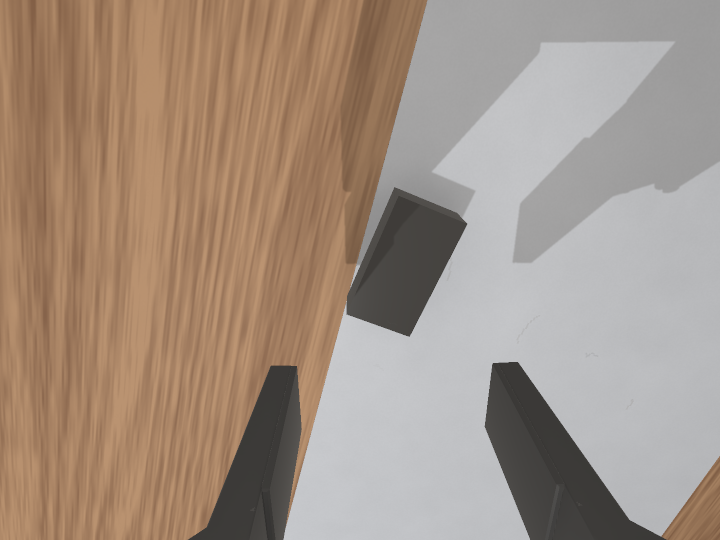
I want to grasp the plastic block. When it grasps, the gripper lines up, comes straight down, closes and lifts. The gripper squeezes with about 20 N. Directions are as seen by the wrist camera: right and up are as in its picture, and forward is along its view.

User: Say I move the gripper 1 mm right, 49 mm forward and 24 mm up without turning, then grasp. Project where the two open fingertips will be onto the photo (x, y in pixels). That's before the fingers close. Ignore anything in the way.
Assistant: (318, 302) and (452, 300)

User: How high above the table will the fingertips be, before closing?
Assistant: 7 mm

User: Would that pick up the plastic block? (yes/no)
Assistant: yes

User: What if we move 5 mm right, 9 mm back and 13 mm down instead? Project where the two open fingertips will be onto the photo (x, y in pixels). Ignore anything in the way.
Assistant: (312, 456) and (515, 453)

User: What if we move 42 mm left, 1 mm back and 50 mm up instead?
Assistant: (152, 223) and (342, 221)

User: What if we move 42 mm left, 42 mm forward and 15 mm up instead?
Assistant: (205, 325) and (345, 323)

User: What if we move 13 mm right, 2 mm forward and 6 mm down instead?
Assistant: (346, 415) and (530, 412)

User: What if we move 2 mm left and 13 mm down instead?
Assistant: (292, 443) and (481, 441)

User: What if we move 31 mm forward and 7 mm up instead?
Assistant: (312, 352) and (462, 350)
